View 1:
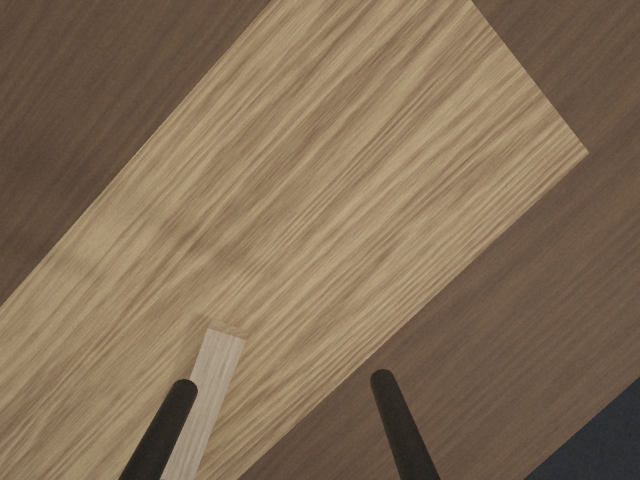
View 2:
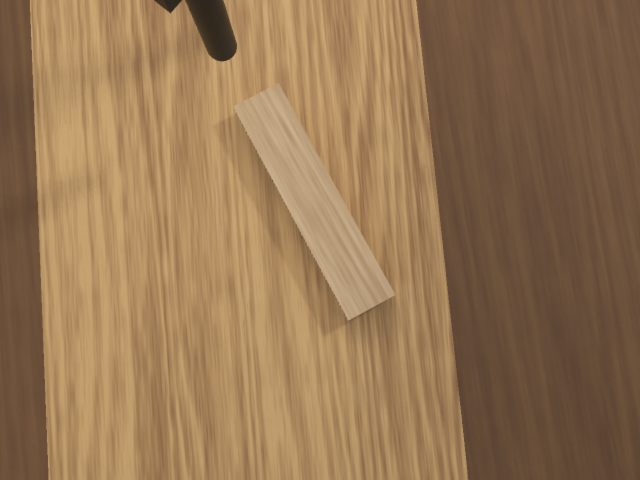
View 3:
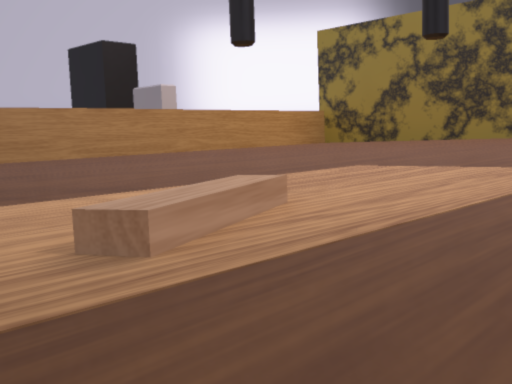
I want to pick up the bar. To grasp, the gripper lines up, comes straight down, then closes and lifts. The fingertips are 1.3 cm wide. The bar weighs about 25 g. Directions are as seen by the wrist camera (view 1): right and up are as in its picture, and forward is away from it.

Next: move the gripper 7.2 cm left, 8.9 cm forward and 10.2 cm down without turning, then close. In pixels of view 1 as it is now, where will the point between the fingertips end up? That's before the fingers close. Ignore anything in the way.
[199, 471]

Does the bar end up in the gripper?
No
